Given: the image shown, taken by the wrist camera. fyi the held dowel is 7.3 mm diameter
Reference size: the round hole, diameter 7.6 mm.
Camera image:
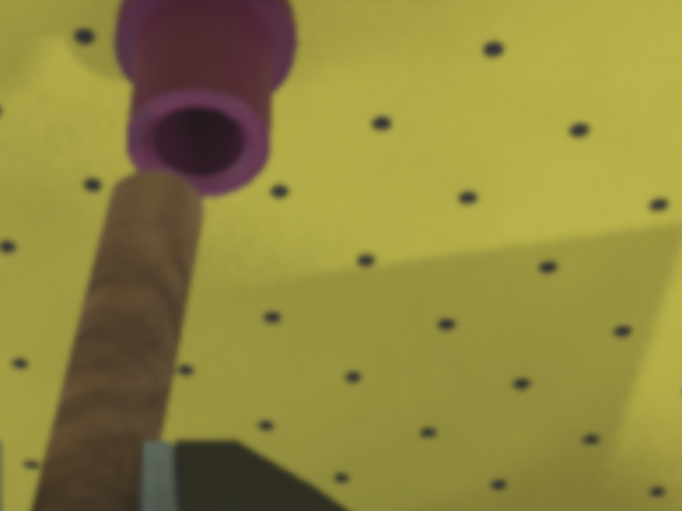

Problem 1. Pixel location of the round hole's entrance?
(197, 148)
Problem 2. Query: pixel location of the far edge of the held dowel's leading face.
(154, 238)
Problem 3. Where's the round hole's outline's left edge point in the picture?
(151, 145)
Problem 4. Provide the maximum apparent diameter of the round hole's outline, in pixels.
93
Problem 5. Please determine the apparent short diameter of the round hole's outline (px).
69
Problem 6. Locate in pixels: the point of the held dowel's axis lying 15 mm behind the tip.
(123, 358)
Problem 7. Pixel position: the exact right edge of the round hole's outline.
(244, 152)
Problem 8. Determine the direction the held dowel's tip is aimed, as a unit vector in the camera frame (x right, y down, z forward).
[0.14, -0.70, 0.70]
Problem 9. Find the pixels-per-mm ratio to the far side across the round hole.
9.2
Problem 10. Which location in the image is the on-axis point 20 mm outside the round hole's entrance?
(184, 334)
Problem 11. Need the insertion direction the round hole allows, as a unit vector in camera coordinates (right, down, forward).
[0.06, -0.69, 0.72]
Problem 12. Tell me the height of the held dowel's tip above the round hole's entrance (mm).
9.9
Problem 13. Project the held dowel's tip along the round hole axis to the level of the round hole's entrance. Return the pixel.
(164, 119)
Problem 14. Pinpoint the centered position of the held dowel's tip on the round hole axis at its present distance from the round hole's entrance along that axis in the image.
(191, 235)
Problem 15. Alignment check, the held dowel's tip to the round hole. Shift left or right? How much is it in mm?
2.8 mm right
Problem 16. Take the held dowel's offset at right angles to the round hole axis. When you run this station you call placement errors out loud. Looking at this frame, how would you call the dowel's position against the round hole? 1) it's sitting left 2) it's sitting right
1
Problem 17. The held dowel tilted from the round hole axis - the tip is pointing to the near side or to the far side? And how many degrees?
1 degree to the near side
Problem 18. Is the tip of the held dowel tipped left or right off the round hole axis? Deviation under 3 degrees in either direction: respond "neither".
right
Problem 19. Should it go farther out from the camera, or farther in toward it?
Farther out from the camera, 2.8 mm.
